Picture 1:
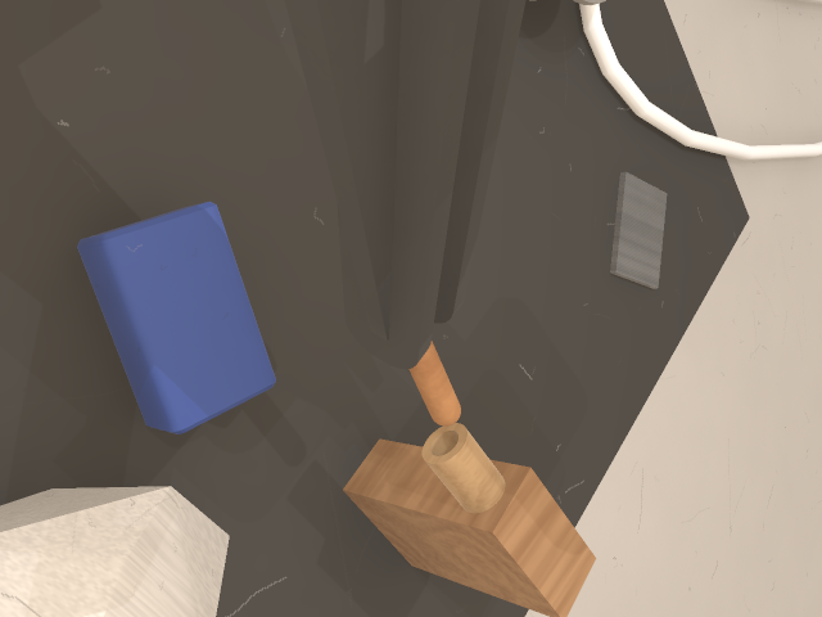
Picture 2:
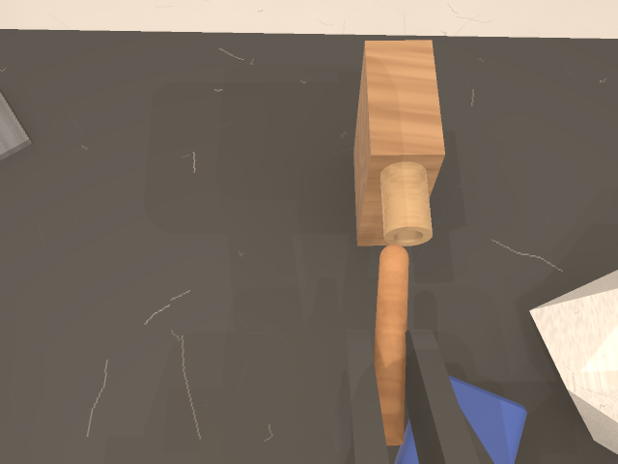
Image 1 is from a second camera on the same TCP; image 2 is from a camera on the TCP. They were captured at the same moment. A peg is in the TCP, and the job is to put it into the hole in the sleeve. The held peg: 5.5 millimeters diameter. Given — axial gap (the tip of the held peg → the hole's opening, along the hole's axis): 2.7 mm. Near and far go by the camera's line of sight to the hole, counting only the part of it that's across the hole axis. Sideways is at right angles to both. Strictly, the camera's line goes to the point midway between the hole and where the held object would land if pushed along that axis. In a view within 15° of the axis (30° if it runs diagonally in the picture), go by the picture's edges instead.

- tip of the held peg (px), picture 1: (450, 421)
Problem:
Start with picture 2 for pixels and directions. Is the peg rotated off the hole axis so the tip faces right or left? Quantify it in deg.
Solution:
5° right
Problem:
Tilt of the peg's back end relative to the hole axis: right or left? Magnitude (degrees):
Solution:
5° left
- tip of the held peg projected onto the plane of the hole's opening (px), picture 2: (393, 234)
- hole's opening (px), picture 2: (408, 236)
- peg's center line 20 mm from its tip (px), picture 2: (390, 343)
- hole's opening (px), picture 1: (444, 443)
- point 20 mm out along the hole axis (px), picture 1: (384, 365)
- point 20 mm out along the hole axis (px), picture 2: (416, 336)
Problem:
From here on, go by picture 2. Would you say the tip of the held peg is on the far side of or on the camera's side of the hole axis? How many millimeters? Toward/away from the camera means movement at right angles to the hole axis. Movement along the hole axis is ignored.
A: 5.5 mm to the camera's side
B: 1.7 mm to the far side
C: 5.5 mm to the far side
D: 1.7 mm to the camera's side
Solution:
D
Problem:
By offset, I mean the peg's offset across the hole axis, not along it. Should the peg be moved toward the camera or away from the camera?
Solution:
away from the camera
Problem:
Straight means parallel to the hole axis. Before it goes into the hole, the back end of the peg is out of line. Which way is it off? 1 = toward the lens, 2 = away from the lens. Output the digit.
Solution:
1
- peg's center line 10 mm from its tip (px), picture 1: (431, 379)
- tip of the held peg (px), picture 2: (394, 246)
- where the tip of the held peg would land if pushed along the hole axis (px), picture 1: (457, 431)
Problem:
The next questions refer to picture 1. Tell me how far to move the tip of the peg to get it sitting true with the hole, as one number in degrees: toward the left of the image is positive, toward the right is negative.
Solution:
-10°
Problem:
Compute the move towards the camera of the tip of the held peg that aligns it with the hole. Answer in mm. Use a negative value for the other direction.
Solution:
+0.3
